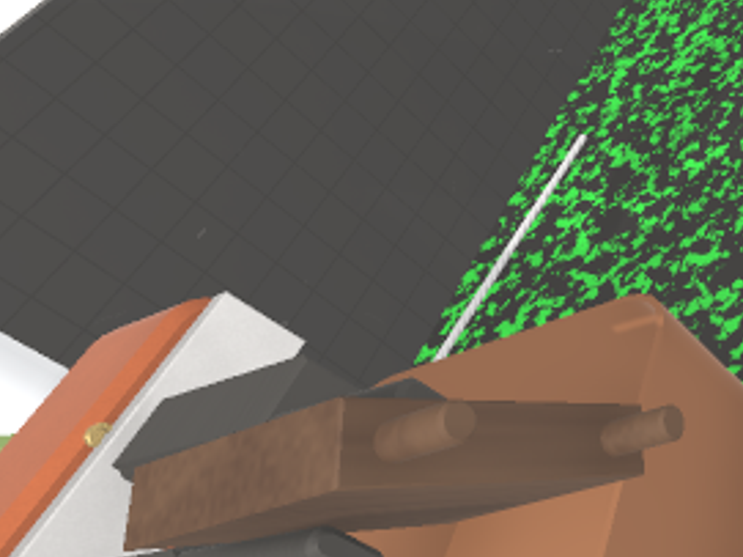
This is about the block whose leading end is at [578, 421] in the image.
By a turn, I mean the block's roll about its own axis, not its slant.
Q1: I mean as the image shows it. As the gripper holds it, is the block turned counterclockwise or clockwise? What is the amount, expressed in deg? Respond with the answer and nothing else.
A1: counterclockwise, 28°

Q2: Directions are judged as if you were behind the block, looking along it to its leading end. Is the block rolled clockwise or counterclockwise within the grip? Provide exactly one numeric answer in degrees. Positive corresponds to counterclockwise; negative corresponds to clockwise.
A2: -28
